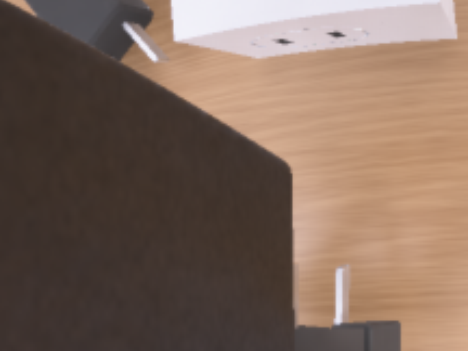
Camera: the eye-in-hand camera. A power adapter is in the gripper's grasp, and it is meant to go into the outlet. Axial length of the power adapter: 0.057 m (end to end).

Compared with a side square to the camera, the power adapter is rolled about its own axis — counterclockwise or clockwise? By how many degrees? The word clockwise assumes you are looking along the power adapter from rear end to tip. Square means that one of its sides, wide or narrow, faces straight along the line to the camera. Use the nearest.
18 degrees counterclockwise
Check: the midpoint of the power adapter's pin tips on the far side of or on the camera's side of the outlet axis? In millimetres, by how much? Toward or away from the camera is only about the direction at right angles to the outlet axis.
Unclear from this view: somewhere between 8.0 mm to the camera's side and 5.0 mm to the far side. I'd look again from closer, or from another side.
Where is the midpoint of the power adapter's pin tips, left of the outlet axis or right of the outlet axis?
left
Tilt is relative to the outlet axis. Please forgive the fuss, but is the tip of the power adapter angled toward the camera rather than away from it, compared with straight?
No
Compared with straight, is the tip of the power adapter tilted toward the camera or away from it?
The tip is tilted 7° away from the camera.
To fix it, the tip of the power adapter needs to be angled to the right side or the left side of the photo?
It needs to be angled to the left side.
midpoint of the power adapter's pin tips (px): x=317, y=264
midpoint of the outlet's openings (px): x=309, y=38
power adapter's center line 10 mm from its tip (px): x=316, y=306
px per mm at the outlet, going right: 4.4
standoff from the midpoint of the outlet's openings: 52.4 mm
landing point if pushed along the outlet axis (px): x=298, y=37
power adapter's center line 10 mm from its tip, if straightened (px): x=320, y=304
